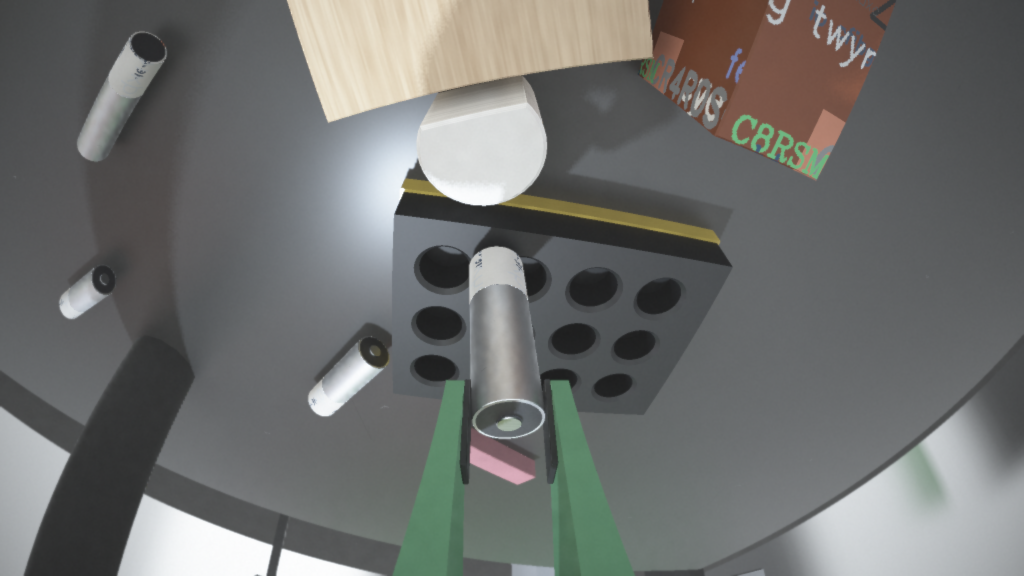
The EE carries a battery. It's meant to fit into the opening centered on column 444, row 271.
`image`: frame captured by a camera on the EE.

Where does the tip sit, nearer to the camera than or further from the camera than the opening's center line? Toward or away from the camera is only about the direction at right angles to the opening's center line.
nearer
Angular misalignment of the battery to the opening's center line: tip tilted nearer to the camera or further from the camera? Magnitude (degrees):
nearer, 1.2°
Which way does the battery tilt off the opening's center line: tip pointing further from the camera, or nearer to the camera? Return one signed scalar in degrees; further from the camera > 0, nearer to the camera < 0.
-1.2
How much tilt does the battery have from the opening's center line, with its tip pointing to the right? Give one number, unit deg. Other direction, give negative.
-3.5
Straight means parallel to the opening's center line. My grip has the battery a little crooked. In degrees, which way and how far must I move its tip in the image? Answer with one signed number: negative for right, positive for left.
-3.5°
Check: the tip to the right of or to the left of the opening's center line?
right
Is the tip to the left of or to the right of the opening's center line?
right
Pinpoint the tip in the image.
[495, 267]
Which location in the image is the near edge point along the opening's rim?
[445, 249]
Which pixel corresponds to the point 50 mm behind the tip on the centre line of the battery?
[504, 366]
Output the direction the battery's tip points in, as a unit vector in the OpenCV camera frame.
[-0.08, -0.65, 0.76]
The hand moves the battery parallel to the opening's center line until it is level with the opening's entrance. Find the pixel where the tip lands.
[495, 262]
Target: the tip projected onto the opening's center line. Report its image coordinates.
[443, 277]
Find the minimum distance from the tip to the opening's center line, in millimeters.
21.6 mm
